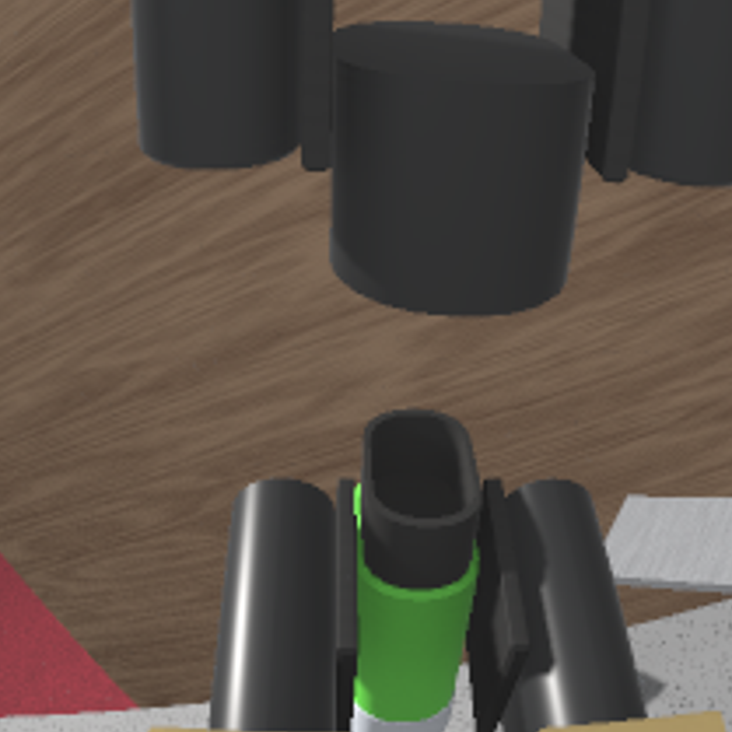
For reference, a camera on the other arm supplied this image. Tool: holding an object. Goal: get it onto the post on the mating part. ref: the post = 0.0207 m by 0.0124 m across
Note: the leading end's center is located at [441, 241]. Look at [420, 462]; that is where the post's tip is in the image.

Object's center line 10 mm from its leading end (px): [450, 123]
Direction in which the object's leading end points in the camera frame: [-0.02, 0.87, 0.49]
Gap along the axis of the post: 29.8 mm
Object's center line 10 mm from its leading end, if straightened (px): [450, 123]
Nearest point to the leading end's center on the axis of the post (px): [443, 204]
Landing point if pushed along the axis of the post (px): [416, 515]

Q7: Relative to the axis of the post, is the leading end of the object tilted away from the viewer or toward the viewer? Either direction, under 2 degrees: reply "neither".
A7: neither

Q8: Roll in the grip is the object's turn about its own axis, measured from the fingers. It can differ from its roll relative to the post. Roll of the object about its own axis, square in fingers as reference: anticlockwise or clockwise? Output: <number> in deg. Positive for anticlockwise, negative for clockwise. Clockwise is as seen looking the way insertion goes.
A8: 0

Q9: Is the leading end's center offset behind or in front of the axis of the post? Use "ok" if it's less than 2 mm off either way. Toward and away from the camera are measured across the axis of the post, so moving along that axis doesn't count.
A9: In front
